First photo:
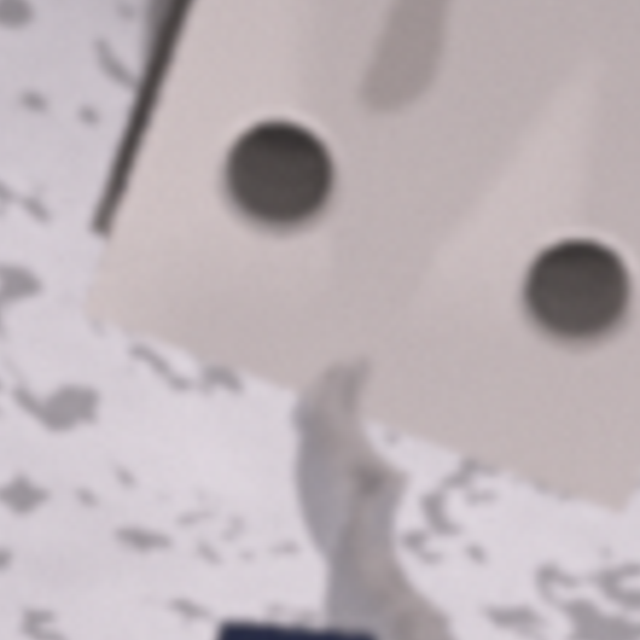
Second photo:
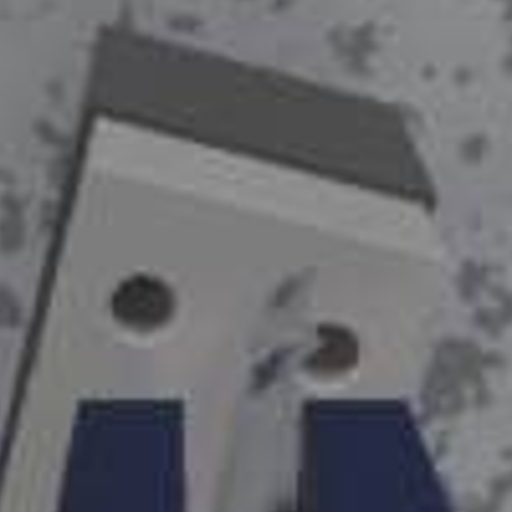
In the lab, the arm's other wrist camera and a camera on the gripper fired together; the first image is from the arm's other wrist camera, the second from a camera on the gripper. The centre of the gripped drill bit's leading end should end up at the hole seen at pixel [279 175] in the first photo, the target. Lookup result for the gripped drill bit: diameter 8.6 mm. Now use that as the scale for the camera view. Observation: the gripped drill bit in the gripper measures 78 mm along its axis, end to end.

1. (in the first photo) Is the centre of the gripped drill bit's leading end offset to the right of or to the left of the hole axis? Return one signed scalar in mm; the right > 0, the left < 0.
+6.4

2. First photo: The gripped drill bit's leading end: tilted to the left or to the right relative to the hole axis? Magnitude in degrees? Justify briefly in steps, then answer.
Leading end at (330, 394)
30 mm back along its center line: (374, 570)
If it were straight, that would be at (314, 565)
The difference has a component of 60.5 px to the right
At about 14.32 px/mm, that's 60.5 / 14.32 = 4.2 mm
Its back end leans asin(4.2 / 30) = 8° that way, so its leading end points to the left
Answer: Left, 8°

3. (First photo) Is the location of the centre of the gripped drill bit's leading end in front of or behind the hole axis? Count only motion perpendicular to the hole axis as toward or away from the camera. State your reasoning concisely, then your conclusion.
The first photo: leading end at (330, 394), hole at (279, 175)
The second photo: leading end at (294, 290), hole at (328, 357)
Let g be the gap along the axis, d the offset away from the first photo's camera, and s the offset to the right in the first photo
s ≈ 6.4 mm
In the first photo it looks 16.2 mm out along the axis: 0.32 g + 0.94 d - 0.04 s = 16.2
In the second photo it looks -9.1 mm out along the axis: 0.43 g - 0.87 d - 0.26 s = -9.1
Solving: g = 10.7 mm, d = 13.9 mm
Answer: Behind
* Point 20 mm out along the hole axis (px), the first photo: (263, 263)
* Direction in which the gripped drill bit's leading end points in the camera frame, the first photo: [-0.14, -0.50, 0.86]
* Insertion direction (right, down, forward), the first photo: [0.00, -0.49, 0.87]
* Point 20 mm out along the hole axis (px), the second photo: (342, 423)
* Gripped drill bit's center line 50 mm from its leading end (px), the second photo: (260, 482)
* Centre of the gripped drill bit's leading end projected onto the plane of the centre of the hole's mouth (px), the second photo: (288, 260)
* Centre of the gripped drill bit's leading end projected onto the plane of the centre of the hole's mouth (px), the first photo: (335, 344)

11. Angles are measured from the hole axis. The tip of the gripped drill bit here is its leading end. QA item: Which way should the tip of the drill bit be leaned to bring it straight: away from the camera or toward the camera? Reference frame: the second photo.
The tip should be leaned 2° toward the camera.

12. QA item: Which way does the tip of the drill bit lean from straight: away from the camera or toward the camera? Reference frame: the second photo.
The tip leans 2° away from the camera.
